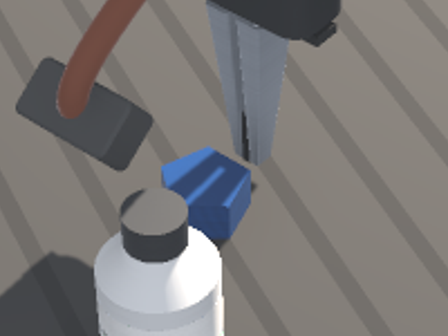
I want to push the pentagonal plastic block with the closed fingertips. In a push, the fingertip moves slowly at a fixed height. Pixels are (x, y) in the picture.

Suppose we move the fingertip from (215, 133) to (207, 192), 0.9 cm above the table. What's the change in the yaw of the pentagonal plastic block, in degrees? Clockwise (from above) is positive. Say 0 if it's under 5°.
0
